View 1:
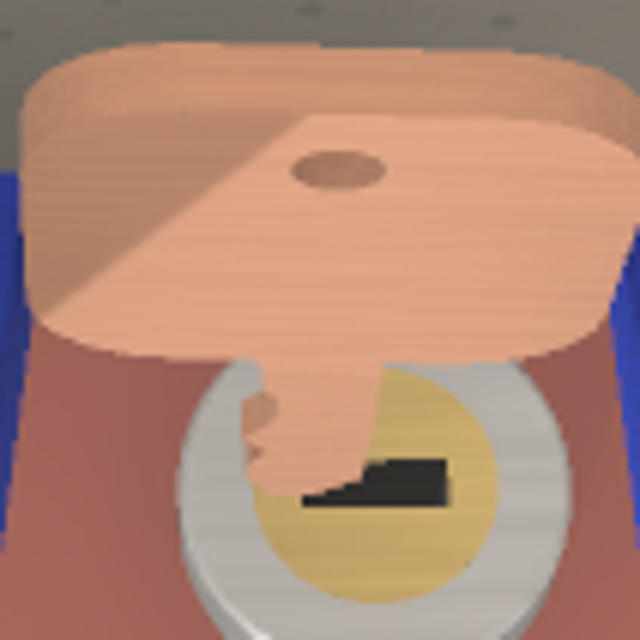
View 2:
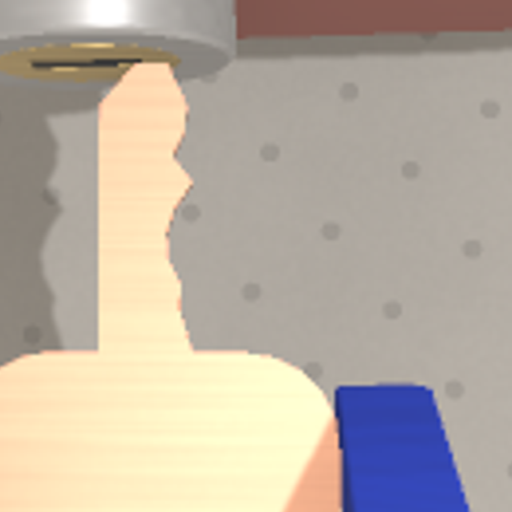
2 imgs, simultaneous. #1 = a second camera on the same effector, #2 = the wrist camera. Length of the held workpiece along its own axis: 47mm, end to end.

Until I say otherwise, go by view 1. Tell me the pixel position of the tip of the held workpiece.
(289, 477)
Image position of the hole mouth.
(375, 483)
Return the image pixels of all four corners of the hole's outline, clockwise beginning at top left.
(301, 461), (447, 459), (449, 506), (302, 508)
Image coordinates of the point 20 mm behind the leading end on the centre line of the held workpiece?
(310, 335)
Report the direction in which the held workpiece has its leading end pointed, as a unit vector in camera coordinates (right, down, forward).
[-0.08, 0.44, 0.89]
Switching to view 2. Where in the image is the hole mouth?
(87, 63)
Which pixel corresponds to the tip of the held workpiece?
(152, 65)
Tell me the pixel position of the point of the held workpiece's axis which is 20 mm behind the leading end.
(150, 345)
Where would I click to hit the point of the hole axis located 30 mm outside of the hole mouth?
(95, 484)
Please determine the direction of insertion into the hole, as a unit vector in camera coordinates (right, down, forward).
[-0.02, -1.00, 0.06]
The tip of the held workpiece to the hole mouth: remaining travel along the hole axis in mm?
0 mm
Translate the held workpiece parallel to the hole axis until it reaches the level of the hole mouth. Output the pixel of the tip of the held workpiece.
(152, 62)
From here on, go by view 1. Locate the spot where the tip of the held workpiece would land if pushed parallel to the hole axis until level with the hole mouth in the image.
(289, 478)
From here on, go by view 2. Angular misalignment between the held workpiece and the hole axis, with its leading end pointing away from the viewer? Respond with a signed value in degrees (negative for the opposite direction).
-2
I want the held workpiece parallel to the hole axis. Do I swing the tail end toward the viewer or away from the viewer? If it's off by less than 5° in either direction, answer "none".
none
